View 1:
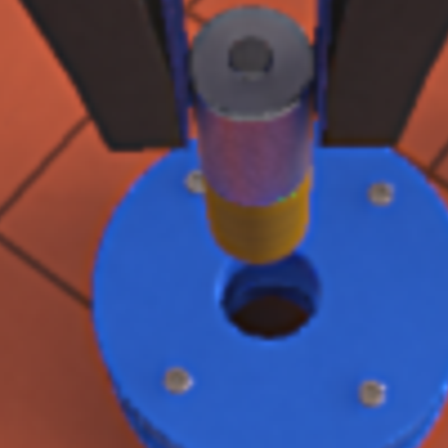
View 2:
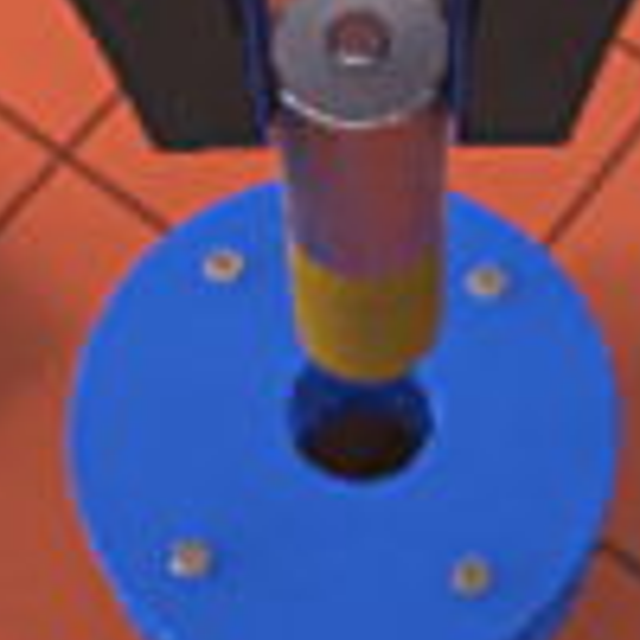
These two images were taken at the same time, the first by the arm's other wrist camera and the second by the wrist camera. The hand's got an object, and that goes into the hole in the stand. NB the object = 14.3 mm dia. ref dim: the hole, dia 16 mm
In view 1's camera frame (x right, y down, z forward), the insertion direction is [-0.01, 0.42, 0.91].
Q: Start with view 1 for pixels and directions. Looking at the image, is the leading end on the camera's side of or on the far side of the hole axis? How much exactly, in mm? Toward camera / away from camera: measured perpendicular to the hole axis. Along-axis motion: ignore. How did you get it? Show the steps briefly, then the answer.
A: View 1: leading end at [258, 216], hole at [269, 290]
View 2: leading end at [369, 315], hole at [362, 411]
Let g be the gap along the axis, d the offset away from view 1's camera, and s the offset to the right in view 1
s ≈ -1.2 mm
In view 1 it looks 10.5 mm out along the axis: 0.35 g + 0.94 d + 0.01 s = 10.5
In view 2 it looks 9.2 mm out along the axis: 0.32 g - 0.95 d + 0.02 s = 9.2
Solving: g = 29.5 mm, d = 0.2 mm
=> 0.2 mm to the far side
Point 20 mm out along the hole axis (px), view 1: [267, 243]
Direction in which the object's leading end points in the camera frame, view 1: [-0.01, 0.37, 0.93]
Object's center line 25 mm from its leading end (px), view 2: [364, 195]
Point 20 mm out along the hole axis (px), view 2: [359, 347]
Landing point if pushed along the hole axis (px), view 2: [374, 413]
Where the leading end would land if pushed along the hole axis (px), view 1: [261, 289]
